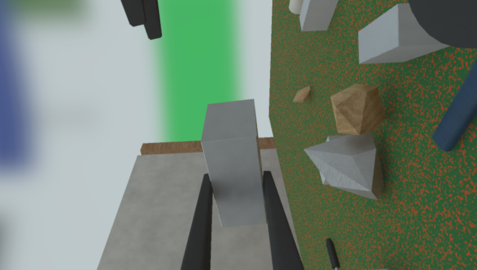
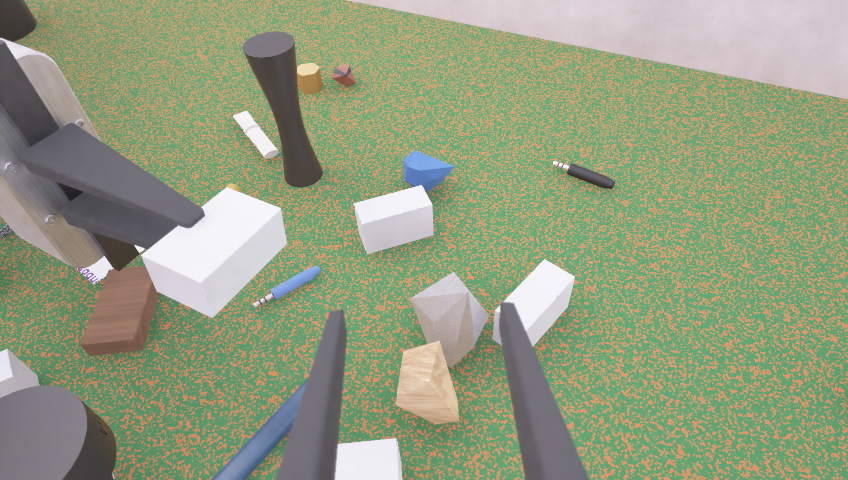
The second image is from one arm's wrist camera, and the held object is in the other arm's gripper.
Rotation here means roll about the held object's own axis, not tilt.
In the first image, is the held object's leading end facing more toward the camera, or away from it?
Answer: away
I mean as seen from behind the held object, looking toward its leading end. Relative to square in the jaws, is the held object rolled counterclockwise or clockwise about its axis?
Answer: counterclockwise
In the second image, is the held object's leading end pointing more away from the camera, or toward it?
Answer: toward
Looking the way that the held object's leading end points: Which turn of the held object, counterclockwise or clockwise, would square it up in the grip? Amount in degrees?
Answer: clockwise, 6°
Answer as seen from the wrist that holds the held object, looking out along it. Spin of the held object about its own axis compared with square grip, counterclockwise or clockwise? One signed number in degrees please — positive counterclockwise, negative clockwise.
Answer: 6
